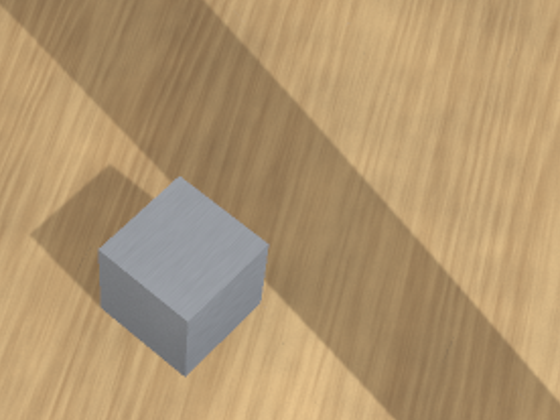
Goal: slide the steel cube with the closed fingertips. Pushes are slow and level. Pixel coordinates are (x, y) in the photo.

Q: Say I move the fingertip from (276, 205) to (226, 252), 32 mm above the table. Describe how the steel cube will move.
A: It slides, and turns clockwise by about 25° (seen from above).
